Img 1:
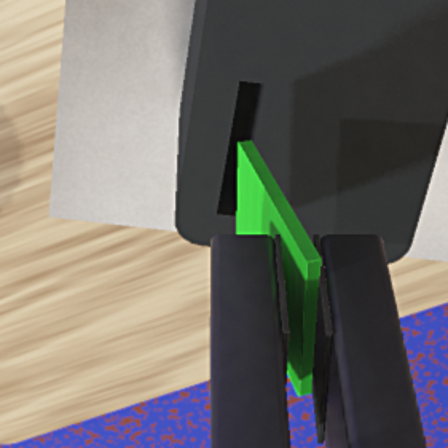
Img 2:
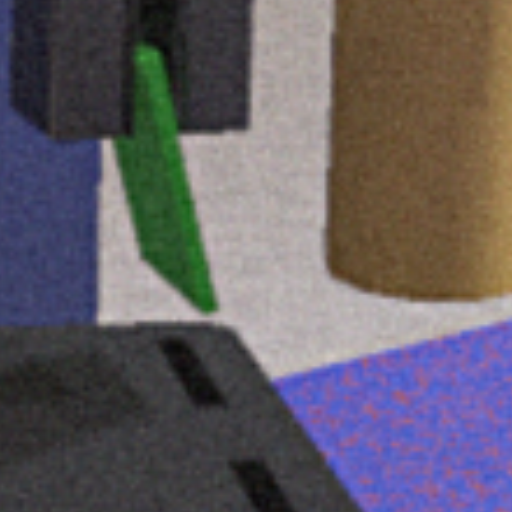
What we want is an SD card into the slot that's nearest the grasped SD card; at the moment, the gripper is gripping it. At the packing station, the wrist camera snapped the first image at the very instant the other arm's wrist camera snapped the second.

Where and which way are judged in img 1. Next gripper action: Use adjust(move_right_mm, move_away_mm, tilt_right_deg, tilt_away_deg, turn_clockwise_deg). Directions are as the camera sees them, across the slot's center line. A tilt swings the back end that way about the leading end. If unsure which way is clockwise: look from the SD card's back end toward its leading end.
adjust(-0.1, -4.2, -15, 0, 8)
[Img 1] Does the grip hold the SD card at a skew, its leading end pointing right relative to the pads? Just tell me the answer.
no
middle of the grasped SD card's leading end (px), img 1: (243, 205)
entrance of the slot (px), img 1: (240, 151)
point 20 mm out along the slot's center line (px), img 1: (243, 221)
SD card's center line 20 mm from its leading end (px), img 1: (282, 279)
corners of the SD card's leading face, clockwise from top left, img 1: (238, 141), (251, 139), (247, 264), (235, 266)
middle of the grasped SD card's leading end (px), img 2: (178, 285)
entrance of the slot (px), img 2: (190, 371)
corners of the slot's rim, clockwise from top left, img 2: (154, 338), (186, 337), (230, 406), (195, 408)
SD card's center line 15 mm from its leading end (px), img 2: (151, 171)
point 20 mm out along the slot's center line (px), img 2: (195, 211)
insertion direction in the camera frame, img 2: [-0.02, 0.96, 0.28]
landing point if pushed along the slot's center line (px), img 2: (176, 360)
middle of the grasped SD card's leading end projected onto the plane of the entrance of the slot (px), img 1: (241, 172)
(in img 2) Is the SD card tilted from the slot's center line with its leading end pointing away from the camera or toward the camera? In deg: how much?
away, 5.8 degrees
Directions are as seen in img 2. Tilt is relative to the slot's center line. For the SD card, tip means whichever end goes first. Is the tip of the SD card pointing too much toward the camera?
No
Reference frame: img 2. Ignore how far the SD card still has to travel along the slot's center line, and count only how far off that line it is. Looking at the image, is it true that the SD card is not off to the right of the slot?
Yes
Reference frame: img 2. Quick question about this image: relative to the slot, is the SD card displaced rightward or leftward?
It's displaced leftward.
